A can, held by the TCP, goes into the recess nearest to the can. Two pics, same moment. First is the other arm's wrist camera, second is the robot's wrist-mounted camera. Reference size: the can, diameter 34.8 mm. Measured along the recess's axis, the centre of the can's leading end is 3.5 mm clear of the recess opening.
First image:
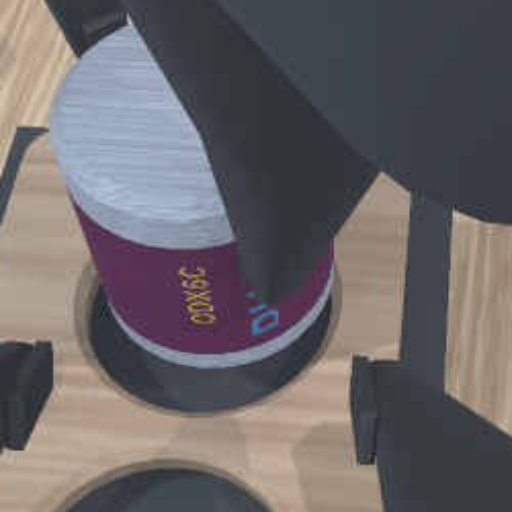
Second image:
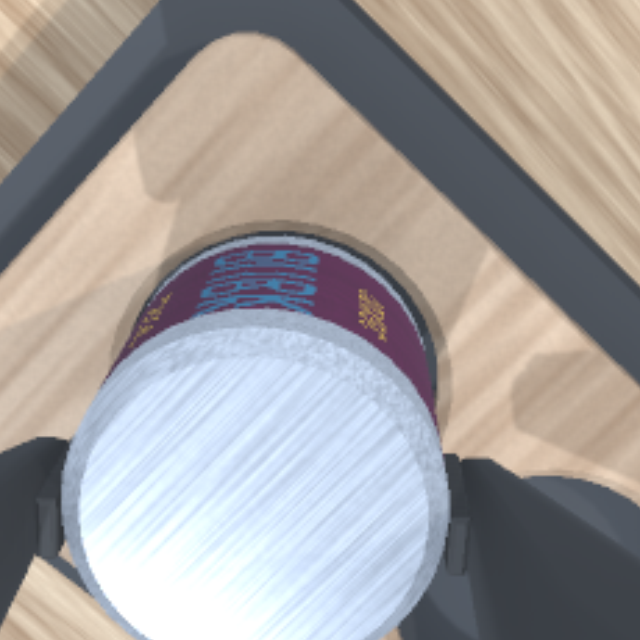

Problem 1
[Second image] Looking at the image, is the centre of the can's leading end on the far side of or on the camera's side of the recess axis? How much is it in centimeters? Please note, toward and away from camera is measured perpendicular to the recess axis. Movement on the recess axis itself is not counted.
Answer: camera's side, 0.29 cm

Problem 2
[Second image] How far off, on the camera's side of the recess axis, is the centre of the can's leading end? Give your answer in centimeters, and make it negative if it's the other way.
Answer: 0.29
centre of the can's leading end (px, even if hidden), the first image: (221, 275)
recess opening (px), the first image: (207, 296)
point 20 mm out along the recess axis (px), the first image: (191, 220)
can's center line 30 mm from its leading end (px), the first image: (196, 147)
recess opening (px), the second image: (281, 389)
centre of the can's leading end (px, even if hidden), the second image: (280, 376)
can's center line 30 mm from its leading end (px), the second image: (262, 478)
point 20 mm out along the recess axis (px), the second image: (271, 452)
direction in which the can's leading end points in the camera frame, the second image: [-0.05, -0.34, 0.94]
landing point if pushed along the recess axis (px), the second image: (282, 366)
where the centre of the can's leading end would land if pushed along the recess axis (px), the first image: (223, 287)

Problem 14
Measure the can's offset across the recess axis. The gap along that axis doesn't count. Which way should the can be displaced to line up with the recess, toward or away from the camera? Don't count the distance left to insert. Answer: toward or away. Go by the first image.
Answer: toward

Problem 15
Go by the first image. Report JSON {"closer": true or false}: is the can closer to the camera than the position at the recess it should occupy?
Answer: {"closer": false}
